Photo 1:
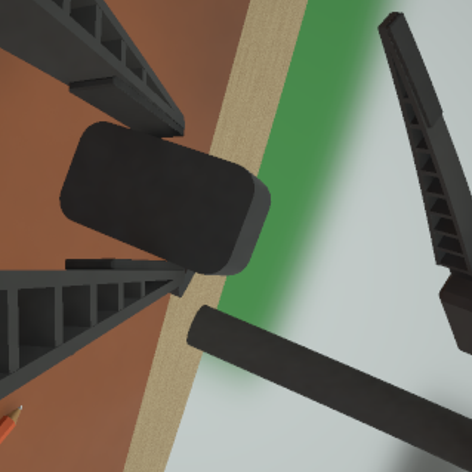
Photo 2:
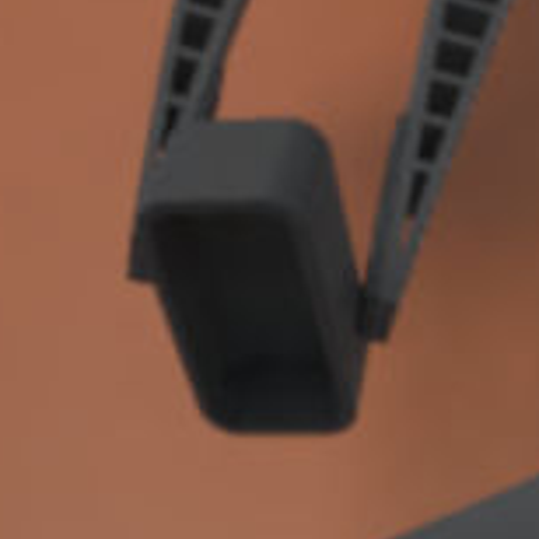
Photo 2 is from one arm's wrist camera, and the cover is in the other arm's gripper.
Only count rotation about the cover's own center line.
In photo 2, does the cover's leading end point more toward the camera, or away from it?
Toward
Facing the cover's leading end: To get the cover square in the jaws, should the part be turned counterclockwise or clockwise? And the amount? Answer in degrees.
Clockwise, 21°
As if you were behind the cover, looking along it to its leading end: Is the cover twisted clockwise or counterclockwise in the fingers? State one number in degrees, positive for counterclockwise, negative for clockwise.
-21
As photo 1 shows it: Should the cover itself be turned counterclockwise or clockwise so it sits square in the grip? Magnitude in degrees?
Counterclockwise, 21°
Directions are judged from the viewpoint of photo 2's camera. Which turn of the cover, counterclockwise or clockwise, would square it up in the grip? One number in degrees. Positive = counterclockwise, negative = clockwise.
-21
